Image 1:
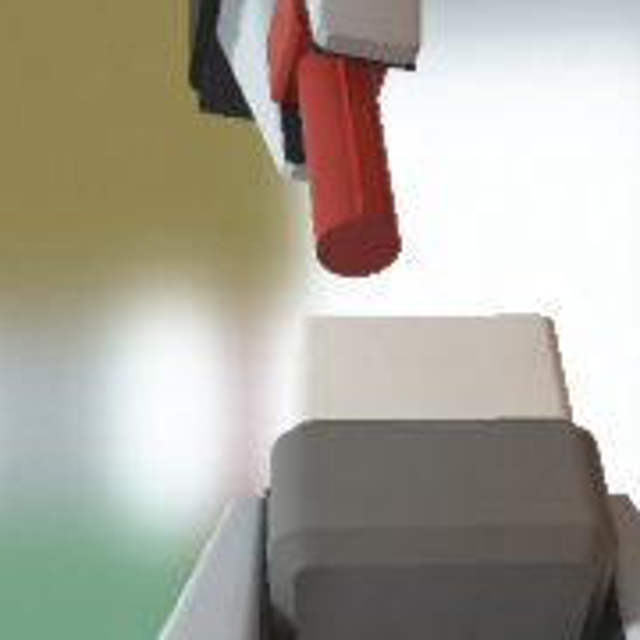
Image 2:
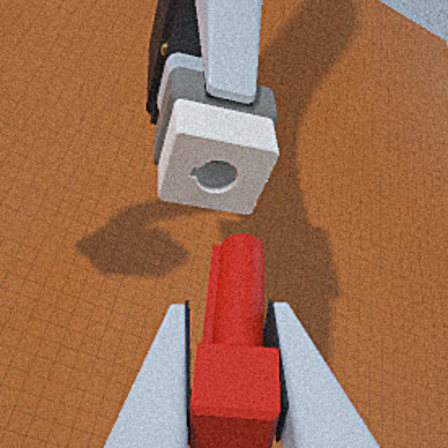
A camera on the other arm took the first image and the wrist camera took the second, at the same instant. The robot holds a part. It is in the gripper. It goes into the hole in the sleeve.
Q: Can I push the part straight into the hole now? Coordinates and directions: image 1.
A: Not yet. Swing the part's back end 4° to the right and 9° away from the viewer, pivoting on its leading end. Roll it 14° clockwise, as seen from its back end. Move the part 5.2 mm to the right and 2.4 mm toward the viewer. Then guide it straight in.
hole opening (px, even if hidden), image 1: (418, 414)
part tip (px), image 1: (359, 249)
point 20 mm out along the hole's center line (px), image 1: (408, 278)
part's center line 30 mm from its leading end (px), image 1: (335, 73)
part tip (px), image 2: (242, 250)
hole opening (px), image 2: (216, 177)
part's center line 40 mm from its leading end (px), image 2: (233, 414)
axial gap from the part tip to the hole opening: 28.4 mm
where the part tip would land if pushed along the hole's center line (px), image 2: (233, 164)
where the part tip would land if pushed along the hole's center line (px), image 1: (365, 435)

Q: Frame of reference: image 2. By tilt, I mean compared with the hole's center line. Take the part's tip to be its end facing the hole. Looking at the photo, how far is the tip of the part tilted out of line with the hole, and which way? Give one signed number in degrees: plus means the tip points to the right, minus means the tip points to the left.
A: 6°

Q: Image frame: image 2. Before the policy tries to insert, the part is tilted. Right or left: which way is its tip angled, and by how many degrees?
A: Right, 6 degrees
